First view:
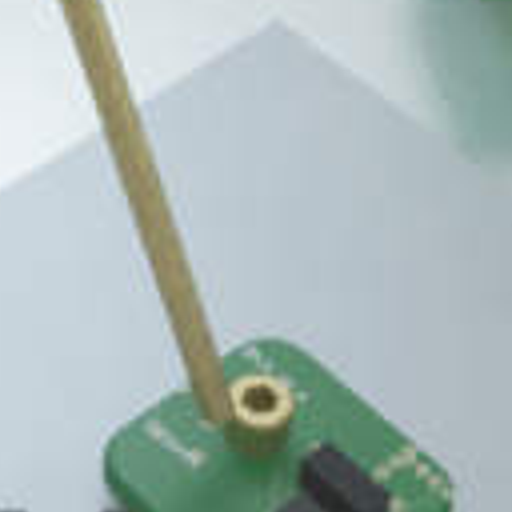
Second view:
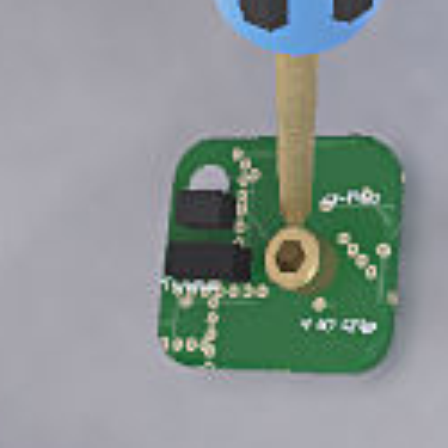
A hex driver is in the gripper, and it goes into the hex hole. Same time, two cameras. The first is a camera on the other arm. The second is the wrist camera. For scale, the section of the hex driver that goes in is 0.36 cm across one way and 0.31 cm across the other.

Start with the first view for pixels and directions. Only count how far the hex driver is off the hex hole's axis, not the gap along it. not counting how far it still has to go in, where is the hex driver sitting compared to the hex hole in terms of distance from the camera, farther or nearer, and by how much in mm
nearer, 3 mm
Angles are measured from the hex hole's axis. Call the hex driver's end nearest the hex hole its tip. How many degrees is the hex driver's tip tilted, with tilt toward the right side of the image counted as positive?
21°
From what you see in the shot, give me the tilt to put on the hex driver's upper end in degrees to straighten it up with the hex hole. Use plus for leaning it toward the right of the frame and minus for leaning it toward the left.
21°
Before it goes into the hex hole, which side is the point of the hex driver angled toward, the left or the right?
It's angled toward the right.
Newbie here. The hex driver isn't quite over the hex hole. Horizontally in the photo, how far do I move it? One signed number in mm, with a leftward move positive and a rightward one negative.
-4 mm
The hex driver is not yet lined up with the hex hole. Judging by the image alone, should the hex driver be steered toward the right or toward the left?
Toward the right
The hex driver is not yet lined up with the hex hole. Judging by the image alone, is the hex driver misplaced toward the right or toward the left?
Toward the left
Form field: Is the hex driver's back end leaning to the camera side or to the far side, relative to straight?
The back end leans 17° to the far side.
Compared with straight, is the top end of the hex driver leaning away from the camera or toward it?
Away
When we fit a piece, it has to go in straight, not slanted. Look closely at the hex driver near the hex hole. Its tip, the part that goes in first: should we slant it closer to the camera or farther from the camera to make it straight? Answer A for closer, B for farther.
B
